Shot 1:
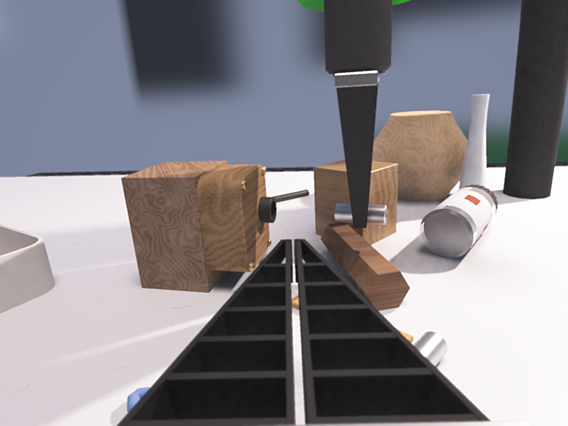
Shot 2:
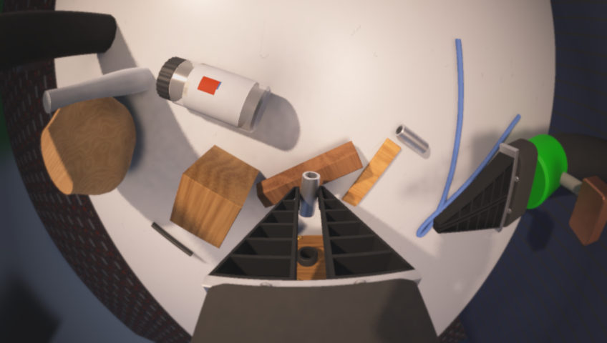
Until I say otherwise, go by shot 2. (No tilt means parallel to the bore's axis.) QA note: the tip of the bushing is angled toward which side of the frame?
Left
